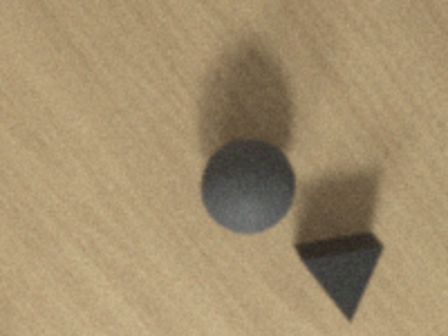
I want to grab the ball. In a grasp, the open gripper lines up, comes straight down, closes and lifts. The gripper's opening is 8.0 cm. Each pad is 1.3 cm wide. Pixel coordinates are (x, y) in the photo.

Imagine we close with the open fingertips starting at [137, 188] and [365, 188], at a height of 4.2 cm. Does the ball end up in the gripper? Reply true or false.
false
